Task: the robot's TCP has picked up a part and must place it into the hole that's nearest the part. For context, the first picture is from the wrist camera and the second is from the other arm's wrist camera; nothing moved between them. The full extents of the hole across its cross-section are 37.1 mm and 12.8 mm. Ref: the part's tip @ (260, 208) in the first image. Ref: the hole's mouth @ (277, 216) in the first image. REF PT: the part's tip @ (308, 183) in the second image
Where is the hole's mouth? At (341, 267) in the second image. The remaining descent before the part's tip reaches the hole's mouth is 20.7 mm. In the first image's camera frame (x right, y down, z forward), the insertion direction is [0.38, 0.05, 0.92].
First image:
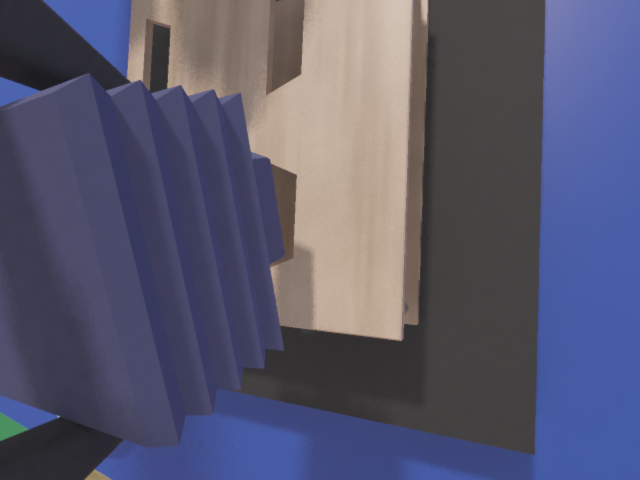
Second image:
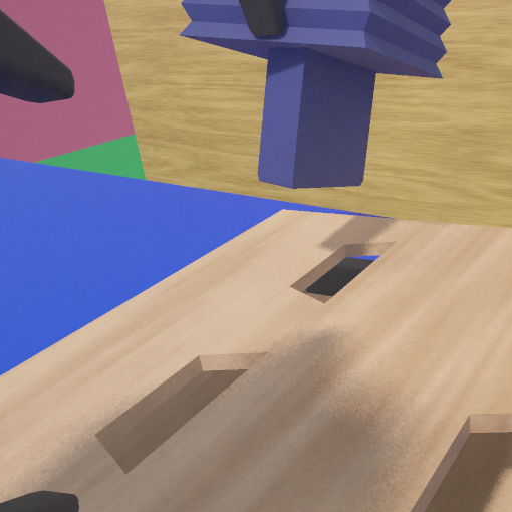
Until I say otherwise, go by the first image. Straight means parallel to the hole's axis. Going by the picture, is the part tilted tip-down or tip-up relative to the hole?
tip-up
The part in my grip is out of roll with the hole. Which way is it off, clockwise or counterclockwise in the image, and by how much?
Counterclockwise, by 3°.
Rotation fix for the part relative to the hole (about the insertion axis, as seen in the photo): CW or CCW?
CW
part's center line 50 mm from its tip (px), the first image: (70, 265)
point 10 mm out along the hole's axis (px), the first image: (260, 212)
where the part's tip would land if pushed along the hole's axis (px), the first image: (294, 216)
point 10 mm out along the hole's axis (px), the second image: (336, 228)
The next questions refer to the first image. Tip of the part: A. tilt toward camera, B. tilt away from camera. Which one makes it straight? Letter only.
B
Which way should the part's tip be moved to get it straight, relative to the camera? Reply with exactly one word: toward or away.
away
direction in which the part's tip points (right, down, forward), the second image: [-0.12, 0.97, 0.19]
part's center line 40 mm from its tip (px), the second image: (327, 5)
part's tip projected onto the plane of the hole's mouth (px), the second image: (319, 263)
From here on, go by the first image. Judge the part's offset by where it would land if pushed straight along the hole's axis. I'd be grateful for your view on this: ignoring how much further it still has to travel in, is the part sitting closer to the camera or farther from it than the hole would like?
closer
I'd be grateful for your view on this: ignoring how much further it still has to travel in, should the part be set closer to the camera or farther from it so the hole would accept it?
farther
